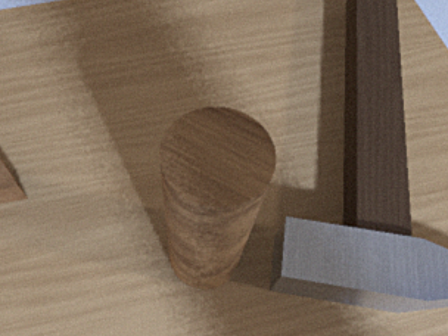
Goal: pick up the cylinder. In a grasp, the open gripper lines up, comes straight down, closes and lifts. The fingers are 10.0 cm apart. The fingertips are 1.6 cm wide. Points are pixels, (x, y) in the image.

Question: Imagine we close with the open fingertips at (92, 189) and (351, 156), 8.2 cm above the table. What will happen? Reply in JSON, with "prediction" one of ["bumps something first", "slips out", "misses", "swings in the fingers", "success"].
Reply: {"prediction": "success"}
